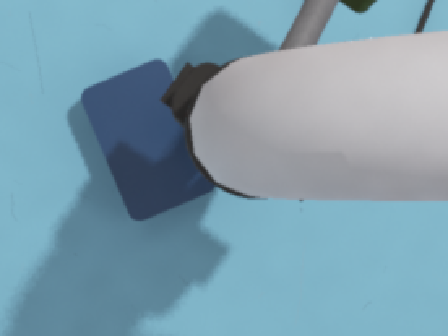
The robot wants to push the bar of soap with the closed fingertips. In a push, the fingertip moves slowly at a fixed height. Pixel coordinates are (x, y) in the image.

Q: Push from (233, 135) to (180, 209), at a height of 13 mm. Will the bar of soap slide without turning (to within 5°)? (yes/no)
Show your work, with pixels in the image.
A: In the image, it goes mostly down.
The center of mass is at (148, 140).
The push's line passes right of the center of mass.
Pushing down, right of the center of mass, turns it clockwise.
Answer: no
